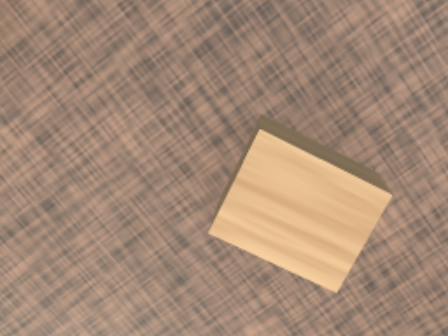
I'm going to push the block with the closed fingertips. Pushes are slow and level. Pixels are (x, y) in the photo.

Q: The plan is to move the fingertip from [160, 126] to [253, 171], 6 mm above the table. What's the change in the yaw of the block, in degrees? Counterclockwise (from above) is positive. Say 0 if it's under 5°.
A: 0
